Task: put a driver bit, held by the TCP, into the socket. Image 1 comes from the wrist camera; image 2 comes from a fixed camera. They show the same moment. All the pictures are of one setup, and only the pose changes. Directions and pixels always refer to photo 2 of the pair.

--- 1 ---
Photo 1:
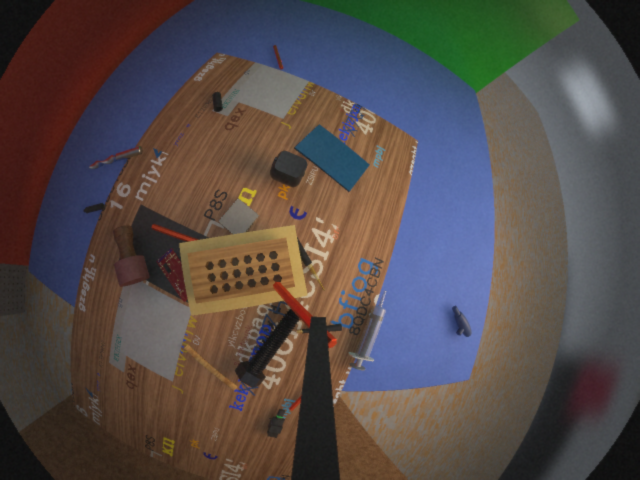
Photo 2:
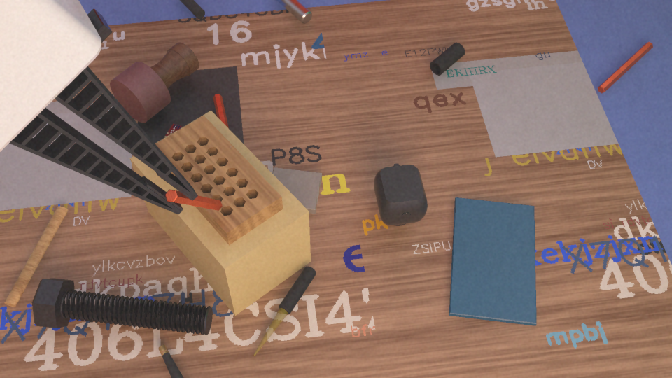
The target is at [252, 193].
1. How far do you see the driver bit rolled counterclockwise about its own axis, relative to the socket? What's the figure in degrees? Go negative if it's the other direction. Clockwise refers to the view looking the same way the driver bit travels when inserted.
-22
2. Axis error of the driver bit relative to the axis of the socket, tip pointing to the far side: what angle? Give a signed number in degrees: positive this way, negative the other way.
+27
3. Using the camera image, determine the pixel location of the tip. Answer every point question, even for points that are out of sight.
[217, 205]
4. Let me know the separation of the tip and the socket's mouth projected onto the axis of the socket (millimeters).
8 mm

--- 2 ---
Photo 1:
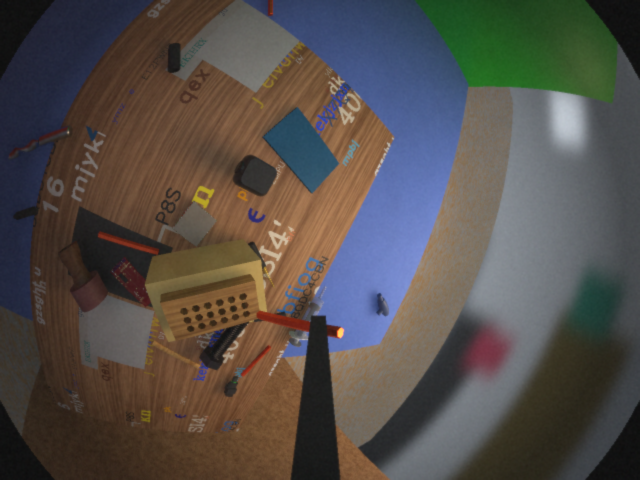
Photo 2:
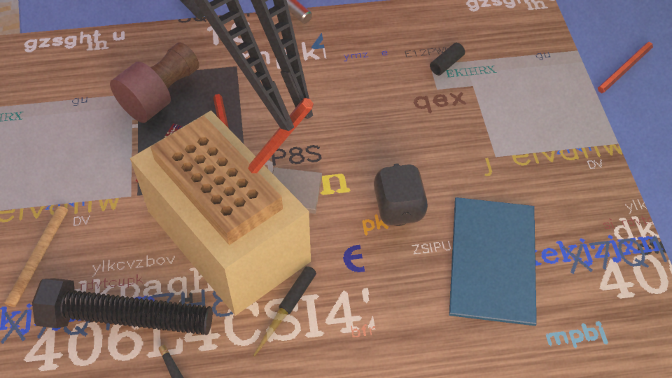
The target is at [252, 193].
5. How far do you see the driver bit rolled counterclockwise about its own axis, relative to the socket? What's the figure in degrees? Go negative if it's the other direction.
+6
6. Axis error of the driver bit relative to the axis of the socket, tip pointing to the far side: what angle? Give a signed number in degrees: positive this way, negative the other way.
+10
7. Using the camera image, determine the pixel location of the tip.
[253, 168]
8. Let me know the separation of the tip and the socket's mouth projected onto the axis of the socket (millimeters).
32 mm

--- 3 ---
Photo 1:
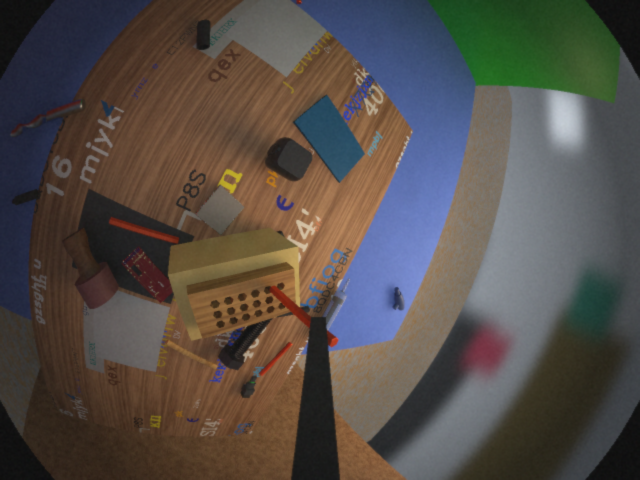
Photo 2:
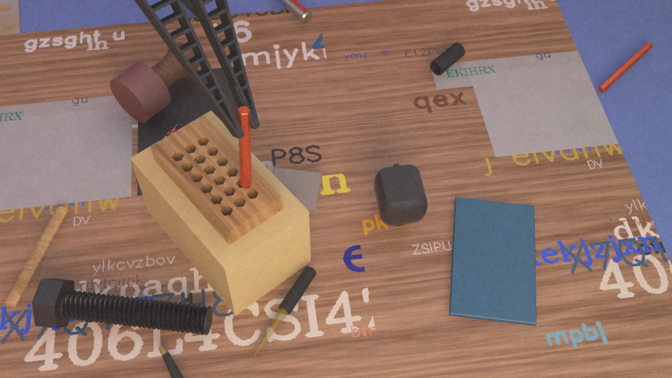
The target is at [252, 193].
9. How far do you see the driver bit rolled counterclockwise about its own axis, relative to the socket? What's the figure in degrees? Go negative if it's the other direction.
0
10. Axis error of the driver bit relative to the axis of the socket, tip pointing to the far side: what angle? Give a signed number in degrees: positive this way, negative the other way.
+2
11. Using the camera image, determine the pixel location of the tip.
[246, 185]
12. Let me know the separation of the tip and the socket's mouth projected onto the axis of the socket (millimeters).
1 mm
